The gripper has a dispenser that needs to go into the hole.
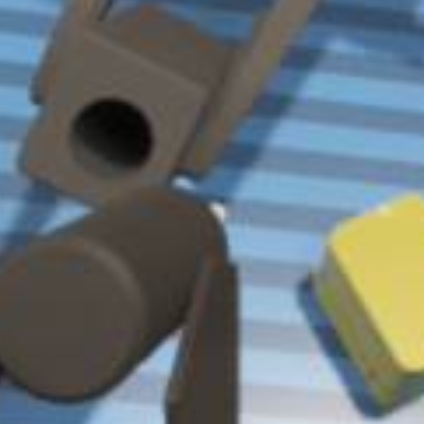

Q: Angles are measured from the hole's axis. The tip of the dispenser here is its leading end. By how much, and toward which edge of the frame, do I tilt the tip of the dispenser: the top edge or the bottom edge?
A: 4.8° toward the top edge
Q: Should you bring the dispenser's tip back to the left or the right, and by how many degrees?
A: The left, 7.1°
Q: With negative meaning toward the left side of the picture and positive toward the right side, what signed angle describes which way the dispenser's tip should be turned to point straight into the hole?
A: -7.1°
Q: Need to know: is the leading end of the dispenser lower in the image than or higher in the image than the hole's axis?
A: lower
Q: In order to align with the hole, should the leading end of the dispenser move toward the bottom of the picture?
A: no
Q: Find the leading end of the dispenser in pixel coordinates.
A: (218, 213)
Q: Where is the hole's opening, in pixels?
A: (111, 139)
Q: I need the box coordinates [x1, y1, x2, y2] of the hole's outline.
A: [69, 98, 153, 181]
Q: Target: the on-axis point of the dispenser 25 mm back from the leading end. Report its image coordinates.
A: (170, 245)
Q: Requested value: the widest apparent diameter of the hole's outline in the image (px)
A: 85
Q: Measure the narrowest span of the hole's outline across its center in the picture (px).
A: 82
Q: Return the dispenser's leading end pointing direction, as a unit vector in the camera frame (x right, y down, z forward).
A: [0.13, -0.04, 0.99]
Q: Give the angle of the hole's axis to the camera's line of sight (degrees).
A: 15.3
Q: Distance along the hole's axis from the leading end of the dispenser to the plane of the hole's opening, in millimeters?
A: 0.8 mm
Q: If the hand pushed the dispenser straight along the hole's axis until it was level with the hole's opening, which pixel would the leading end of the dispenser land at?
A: (218, 211)
